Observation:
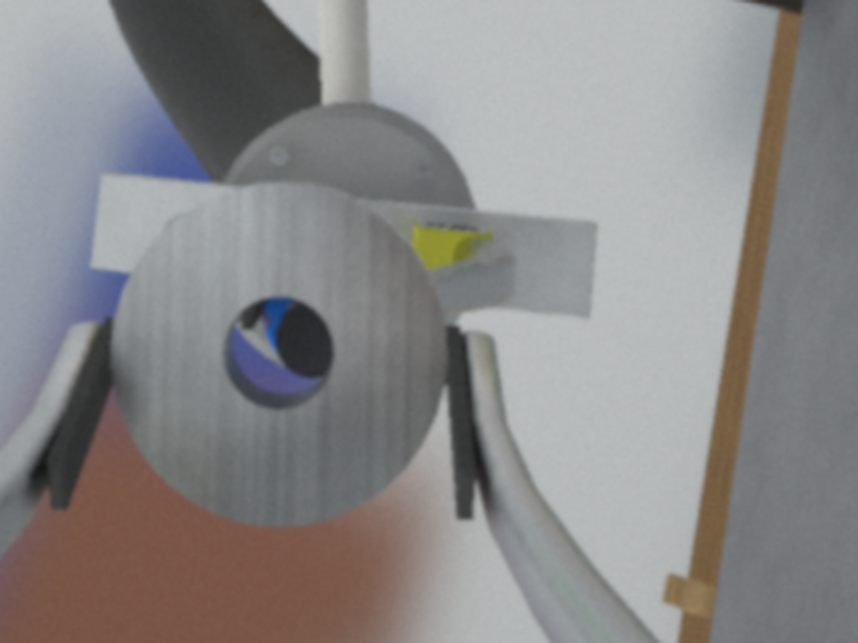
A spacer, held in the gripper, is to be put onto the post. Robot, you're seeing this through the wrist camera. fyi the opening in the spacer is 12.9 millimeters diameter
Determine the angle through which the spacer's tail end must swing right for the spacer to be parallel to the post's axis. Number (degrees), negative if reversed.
0
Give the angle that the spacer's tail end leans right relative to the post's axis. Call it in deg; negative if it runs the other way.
0
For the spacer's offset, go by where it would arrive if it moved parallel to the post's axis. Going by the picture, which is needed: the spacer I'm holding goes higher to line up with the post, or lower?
lower
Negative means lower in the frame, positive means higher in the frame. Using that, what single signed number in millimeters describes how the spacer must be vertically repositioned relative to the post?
-1 mm
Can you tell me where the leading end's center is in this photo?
(284, 340)
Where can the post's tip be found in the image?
(312, 339)
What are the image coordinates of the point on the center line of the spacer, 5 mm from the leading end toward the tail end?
(281, 346)
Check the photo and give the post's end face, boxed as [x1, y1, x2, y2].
[274, 301, 350, 378]
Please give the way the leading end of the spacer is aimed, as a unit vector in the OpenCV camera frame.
[0.02, 0.09, 1.00]
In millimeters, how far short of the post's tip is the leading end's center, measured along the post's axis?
Unclear when looking along the axis: roughly 0 to 15 mm. A look from the side would settle it.
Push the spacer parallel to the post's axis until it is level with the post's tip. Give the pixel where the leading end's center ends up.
(289, 331)
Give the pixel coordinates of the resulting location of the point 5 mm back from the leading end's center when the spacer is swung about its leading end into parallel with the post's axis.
(281, 346)
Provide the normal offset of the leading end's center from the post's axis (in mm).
3 mm
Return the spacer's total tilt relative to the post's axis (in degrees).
0°
